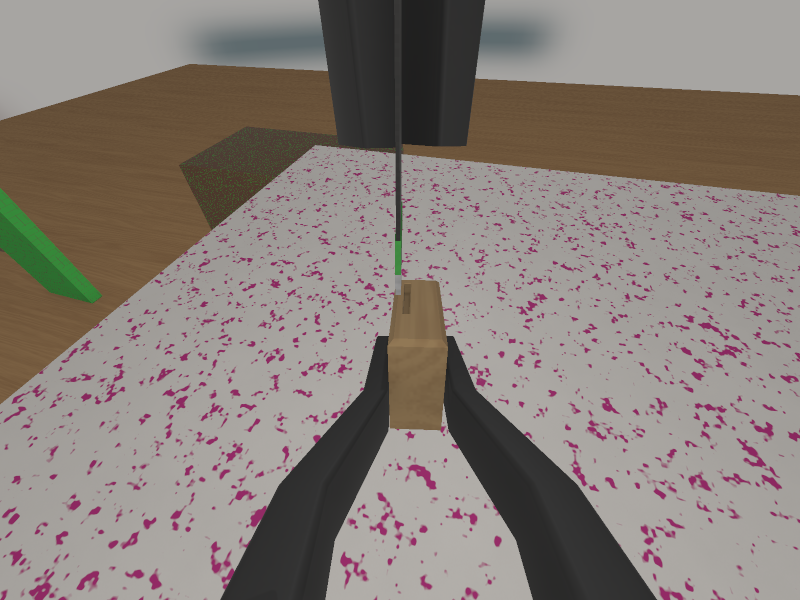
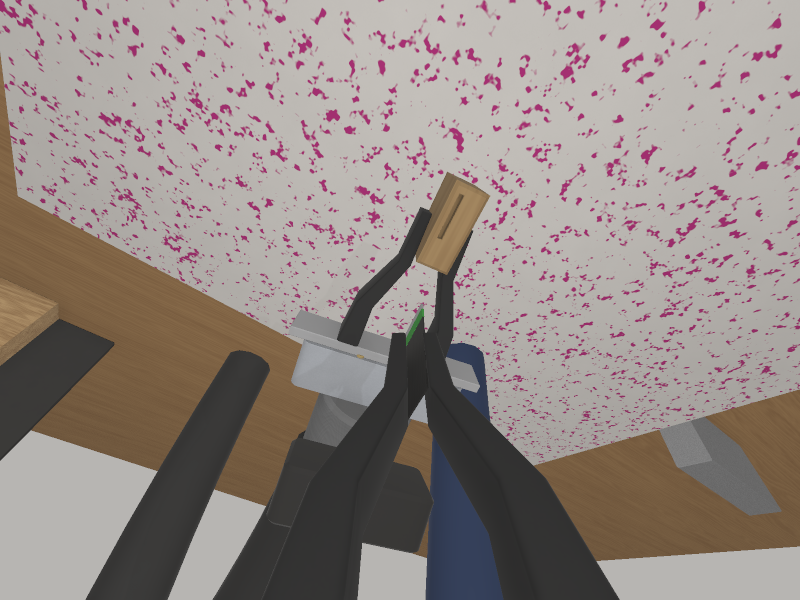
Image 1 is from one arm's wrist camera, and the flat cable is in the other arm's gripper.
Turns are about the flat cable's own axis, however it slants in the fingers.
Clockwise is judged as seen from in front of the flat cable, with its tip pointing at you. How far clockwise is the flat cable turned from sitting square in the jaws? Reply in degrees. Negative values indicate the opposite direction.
-23
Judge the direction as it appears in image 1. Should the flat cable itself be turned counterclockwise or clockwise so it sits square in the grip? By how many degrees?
counterclockwise, 23°
